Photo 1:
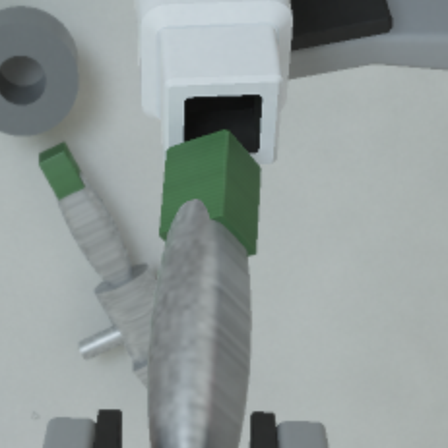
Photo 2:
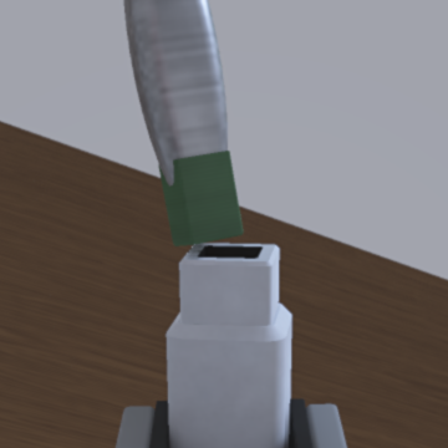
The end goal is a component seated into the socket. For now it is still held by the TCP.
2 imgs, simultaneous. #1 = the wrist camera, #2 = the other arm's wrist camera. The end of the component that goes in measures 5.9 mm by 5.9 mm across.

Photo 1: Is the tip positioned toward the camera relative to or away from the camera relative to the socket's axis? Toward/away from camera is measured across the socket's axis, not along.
away

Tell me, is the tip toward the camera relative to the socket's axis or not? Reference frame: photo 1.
no

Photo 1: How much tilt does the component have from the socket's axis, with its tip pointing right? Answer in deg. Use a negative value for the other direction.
8

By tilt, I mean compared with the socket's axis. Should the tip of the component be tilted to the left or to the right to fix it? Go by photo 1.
The tip should be tilted to the left.

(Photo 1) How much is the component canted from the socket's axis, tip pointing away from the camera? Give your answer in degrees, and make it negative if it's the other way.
-10

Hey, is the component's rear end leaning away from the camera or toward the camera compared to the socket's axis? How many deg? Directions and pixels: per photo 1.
away, 10°

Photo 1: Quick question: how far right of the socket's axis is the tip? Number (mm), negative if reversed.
-0.9

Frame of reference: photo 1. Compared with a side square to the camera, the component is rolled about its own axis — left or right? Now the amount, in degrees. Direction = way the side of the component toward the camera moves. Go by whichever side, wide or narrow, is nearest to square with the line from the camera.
left, 32°

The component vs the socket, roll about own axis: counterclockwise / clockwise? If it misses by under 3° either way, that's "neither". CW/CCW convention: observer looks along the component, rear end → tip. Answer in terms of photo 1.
counterclockwise

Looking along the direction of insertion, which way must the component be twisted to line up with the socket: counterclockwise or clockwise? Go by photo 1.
clockwise
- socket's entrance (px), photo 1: (222, 126)
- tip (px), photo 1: (214, 157)
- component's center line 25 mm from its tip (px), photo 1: (194, 428)
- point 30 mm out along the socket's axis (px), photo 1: (254, 416)
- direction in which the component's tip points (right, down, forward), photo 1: [0.08, -0.91, 0.42]
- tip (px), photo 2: (208, 240)
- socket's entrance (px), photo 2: (230, 251)
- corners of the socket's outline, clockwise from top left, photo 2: (205, 245), (263, 246), (257, 258), (196, 257)
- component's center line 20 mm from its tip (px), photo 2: (172, 39)
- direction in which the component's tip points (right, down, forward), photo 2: [0.18, 0.96, 0.24]
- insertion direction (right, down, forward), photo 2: [0.01, 0.92, 0.38]
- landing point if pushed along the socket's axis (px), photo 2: (208, 250)
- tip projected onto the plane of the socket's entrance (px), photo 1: (213, 149)
